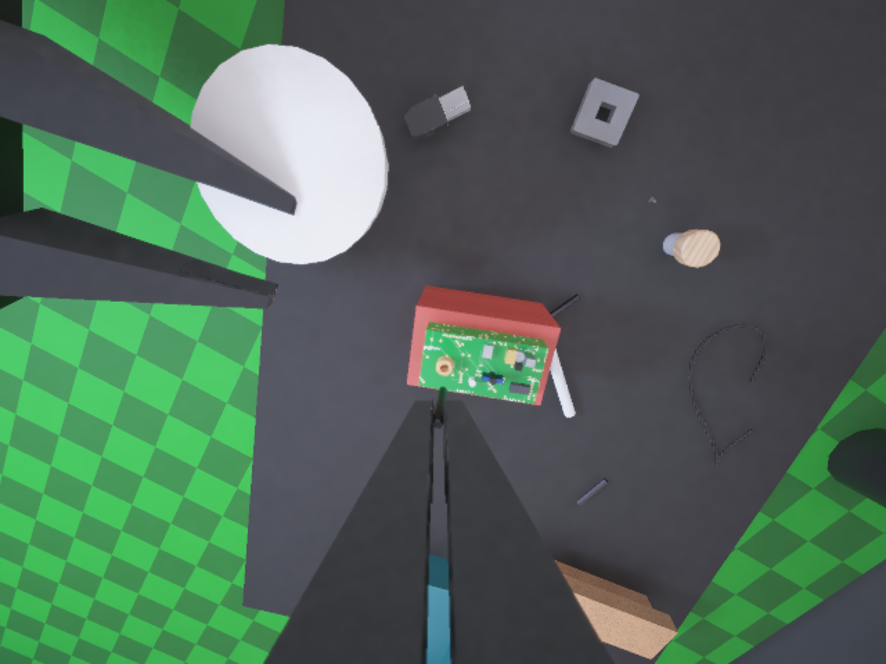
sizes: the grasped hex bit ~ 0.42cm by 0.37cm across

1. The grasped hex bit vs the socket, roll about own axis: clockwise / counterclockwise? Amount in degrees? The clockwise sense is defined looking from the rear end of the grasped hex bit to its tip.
Can't tell exactly from this view: probably between 16° clockwise and 28° counterclockwise. I'd look again from closer, or from another side.
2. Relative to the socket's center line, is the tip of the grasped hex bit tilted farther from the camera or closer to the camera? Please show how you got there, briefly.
If it were straight, the grasped hex bit would be seen about 29° from end-on
It's seen about 26° from end-on
Its rear end leans 29 - 26 = 3° closer to the camera, so its tip points farther from the camera
=> farther
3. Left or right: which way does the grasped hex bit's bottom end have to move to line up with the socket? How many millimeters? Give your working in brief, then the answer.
Tip at [442, 390], socket at [444, 368]
Gap along the axis ≈ 19.1 mm
Pushed straight in, it lands at [445, 372]
Its miss has a component of 1.0 px right
Scale that way ≈ 1.93 px/mm
Offset = 1.0 / 1.93 = 0.5 mm
=> 0.5 mm left
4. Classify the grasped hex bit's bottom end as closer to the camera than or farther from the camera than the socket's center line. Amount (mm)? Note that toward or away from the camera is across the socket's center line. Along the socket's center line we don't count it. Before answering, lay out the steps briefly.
Tip at [442, 390], socket at [444, 368]
Gap along the axis ≈ 19.1 mm
Pushed straight in, it lands at [445, 372]
Its miss has a component of 4.1 px farther from the camera
Scale that way ≈ 1.75 px/mm
Offset = 4.1 / 1.75 = 2.3 mm
=> 2.3 mm farther
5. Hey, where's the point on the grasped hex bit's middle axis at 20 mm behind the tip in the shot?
[439, 411]
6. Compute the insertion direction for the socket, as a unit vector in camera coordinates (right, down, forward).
[0.07, -0.33, 0.94]
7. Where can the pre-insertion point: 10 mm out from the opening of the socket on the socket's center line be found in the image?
[443, 377]
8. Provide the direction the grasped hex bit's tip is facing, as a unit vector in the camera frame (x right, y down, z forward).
[0.08, -0.28, 0.96]
